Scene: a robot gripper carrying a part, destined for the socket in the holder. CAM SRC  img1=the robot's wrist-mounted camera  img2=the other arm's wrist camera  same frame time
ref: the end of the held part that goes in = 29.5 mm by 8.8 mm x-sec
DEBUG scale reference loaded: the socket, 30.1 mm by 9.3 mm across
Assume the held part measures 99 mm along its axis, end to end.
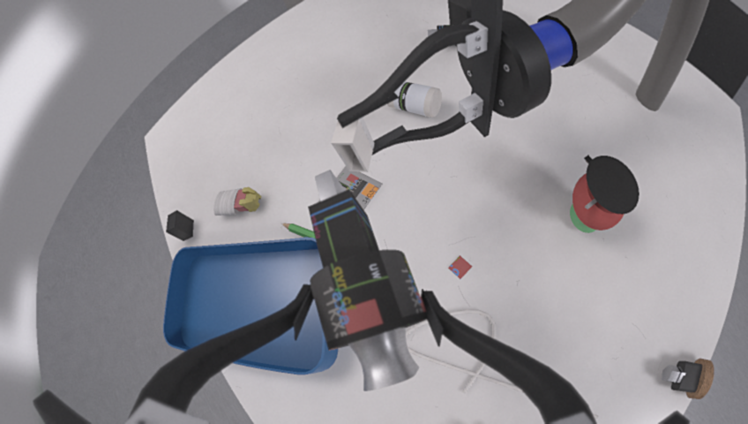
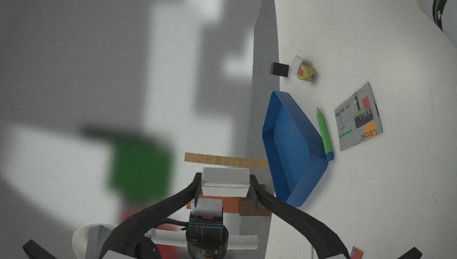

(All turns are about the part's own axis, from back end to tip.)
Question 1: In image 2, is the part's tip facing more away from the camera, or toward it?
toward
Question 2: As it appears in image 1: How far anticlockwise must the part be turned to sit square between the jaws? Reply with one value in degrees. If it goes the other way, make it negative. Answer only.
-17.5
